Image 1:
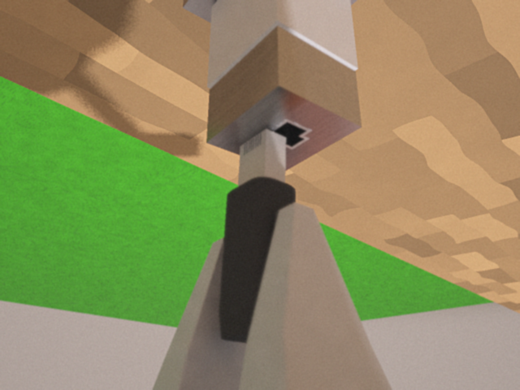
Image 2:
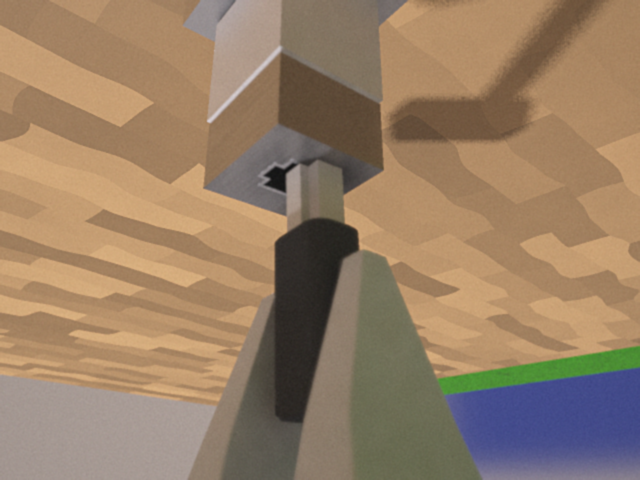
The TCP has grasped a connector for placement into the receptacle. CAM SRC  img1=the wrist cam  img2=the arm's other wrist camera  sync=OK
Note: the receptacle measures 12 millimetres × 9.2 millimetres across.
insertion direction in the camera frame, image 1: [0.00, -0.91, 0.42]
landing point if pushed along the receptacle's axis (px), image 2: (313, 174)

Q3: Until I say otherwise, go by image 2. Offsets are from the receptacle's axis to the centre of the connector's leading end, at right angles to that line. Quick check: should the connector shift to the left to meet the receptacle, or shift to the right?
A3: It should shift to the left.

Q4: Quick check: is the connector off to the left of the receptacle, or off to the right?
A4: It's off to the right.
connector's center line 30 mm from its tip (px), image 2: (318, 304)
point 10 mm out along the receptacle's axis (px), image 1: (283, 169)
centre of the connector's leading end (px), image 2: (313, 175)
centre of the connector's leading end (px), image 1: (262, 141)
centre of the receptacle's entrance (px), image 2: (290, 178)
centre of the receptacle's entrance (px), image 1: (282, 136)

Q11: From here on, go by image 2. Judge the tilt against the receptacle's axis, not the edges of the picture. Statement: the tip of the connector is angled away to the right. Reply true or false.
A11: false

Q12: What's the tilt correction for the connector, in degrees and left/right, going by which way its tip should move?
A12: 2° right
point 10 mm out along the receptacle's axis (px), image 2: (289, 218)
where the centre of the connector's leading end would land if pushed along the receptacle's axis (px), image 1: (262, 140)

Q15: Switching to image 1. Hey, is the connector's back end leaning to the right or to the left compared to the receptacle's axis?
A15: left
